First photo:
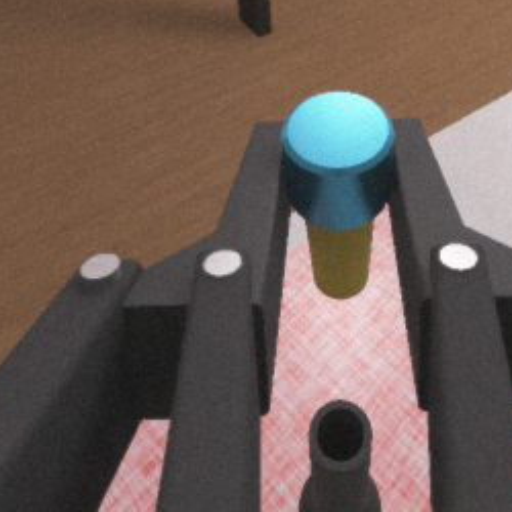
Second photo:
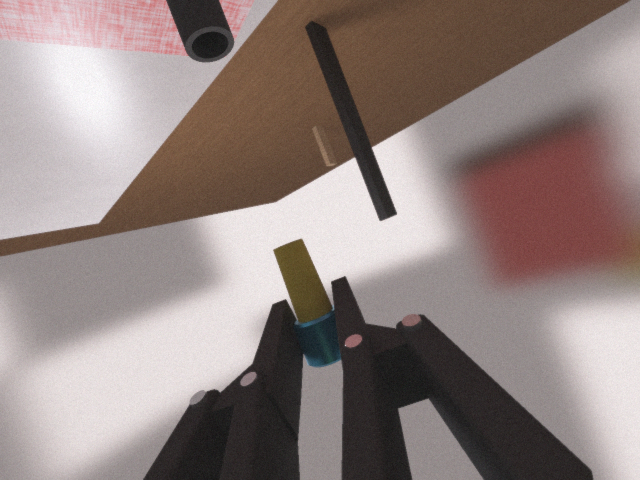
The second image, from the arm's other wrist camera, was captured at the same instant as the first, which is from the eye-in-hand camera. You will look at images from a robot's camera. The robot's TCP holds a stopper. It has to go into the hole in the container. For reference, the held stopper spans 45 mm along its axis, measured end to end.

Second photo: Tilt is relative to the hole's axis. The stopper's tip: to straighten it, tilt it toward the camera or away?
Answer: Toward, by 2°.
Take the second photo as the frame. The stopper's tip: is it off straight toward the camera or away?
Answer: Away, by 2°.
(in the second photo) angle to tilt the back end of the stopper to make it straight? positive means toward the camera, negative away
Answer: -2°
